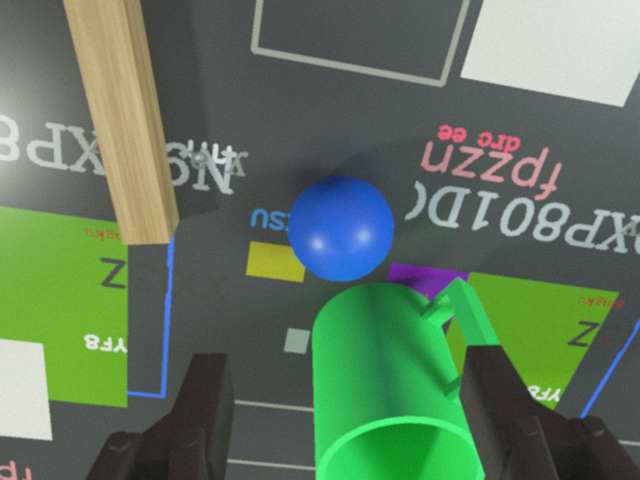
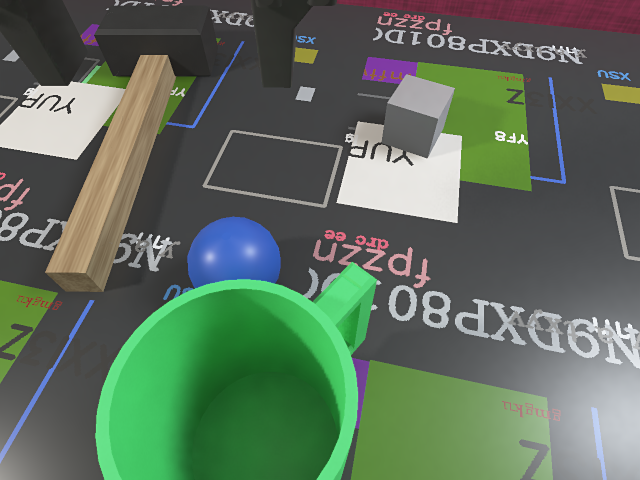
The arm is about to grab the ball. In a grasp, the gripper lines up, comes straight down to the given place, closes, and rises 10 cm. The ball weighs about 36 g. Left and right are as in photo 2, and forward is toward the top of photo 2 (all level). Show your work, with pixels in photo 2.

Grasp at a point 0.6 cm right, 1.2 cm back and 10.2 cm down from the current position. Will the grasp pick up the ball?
Open fingertips: [175, 254] and [297, 256]
Their height above the table: 3.0 cm
Way in: clear.
The fingers overlap it by 1.9 cm from their tips.
Width at the pads: 4.7 cm
Once gripped, the pads press on it about 10° from head-on.
Weight: about 36 g
Center of mass: [235, 262], 0.1 cm horizontally from the middle of where it's gripped
The pads can hold that.
Answer: Yes.
